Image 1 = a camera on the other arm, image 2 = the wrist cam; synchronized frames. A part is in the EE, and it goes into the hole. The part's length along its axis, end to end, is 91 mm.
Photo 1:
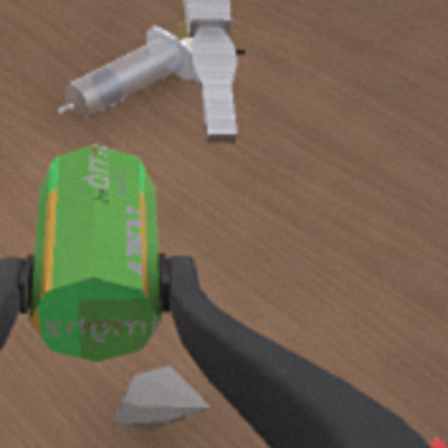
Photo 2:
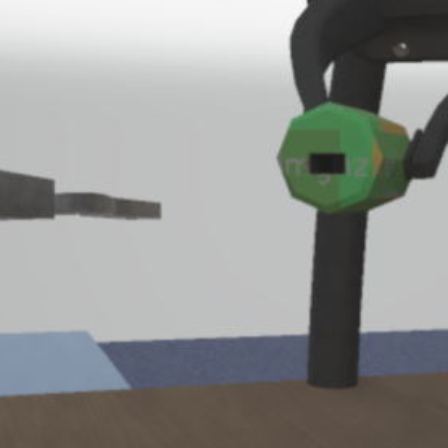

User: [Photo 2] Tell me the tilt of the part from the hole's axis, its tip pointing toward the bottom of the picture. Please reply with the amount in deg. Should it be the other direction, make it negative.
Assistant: 4
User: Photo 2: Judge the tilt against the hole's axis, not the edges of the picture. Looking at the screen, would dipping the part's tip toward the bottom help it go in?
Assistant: No
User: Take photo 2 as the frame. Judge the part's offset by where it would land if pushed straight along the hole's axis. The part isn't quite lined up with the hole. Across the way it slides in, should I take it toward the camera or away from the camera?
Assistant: toward
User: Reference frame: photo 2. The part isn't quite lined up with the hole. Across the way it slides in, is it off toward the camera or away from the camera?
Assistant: away
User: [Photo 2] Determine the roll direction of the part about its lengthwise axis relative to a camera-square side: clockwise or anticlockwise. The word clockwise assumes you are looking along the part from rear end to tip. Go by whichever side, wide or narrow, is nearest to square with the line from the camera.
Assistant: Anticlockwise
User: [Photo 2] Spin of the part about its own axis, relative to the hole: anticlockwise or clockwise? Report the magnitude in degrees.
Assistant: Anticlockwise, 2°
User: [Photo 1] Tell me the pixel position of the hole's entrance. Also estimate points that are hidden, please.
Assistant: [97, 188]
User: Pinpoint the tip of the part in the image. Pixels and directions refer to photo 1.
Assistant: [221, 138]
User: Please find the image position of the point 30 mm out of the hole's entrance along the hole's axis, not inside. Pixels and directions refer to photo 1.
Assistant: [98, 97]
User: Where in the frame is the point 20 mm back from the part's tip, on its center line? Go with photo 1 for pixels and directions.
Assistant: [215, 81]
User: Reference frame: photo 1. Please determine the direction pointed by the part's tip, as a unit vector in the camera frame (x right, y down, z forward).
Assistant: [0.00, 0.76, -0.65]
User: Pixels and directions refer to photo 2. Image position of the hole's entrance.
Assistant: [327, 163]
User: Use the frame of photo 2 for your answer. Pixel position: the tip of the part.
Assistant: [145, 211]
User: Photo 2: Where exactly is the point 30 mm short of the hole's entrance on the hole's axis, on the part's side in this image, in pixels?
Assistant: [277, 160]
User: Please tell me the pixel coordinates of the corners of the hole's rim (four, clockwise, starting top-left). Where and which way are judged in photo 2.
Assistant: [309, 153], [344, 153], [344, 173], [309, 173]
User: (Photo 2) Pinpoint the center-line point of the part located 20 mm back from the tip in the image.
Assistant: [92, 206]
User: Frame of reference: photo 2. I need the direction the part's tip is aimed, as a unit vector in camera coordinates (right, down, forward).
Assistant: [0.28, 0.08, 0.96]
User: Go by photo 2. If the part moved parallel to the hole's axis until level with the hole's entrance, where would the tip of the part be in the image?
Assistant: [202, 208]
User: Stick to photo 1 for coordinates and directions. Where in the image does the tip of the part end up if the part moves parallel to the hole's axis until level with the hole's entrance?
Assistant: [231, 220]
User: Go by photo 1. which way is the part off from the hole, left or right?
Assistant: right
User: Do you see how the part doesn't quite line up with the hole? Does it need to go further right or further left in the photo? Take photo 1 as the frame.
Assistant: It needs to go further left.
